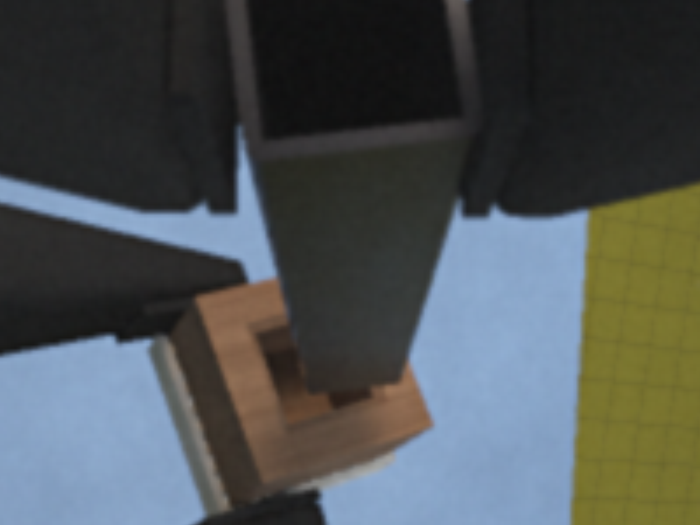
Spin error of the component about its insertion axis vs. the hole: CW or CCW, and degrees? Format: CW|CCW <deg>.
CW 13
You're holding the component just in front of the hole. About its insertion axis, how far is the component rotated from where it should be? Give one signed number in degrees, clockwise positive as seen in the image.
+13°
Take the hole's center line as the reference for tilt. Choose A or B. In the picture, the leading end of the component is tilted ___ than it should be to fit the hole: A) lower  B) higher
B
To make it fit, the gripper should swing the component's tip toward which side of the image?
Left
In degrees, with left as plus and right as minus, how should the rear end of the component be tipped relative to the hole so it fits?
-19°
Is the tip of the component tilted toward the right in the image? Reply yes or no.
yes
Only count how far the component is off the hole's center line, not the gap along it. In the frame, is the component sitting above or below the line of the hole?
Below
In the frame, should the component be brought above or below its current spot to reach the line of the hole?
Above
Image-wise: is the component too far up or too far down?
Too far down
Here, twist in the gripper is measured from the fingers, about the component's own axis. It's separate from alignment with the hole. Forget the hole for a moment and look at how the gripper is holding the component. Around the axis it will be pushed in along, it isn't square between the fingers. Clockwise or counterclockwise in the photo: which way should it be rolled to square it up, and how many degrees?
clockwise, 8 degrees
